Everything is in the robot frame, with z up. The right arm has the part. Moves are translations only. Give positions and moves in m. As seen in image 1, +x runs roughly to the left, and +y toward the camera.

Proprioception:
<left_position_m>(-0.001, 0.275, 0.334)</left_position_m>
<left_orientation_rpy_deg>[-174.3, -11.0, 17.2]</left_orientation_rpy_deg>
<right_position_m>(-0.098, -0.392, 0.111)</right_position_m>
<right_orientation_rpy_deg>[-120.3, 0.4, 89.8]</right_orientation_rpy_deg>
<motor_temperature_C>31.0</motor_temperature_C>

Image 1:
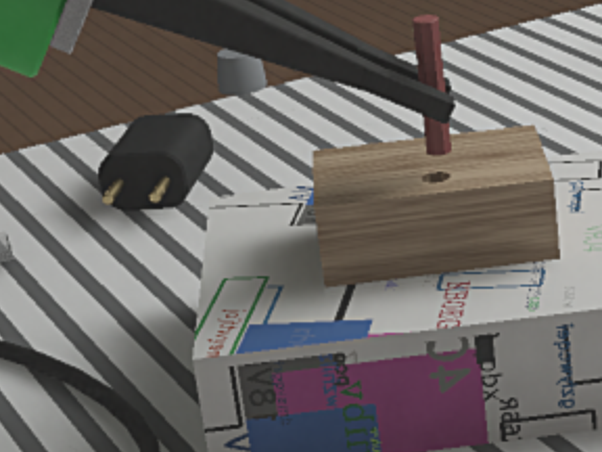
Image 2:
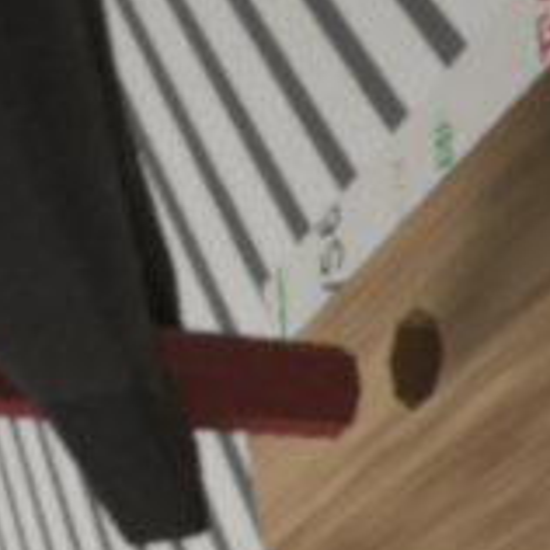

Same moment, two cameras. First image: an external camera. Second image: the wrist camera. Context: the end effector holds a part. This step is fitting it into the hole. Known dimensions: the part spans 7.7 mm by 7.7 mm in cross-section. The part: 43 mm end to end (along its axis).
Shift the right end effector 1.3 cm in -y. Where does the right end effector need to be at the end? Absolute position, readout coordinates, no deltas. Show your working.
Now at (-0.098, -0.392, 0.111)
Move by (0.000, -0.013, 0.000)
x: -0.098 + 0.000 = -0.098
y: -0.392 - 0.013 = -0.405
z: 0.111 + 0.000 = 0.111
Answer: (-0.098, -0.405, 0.111)
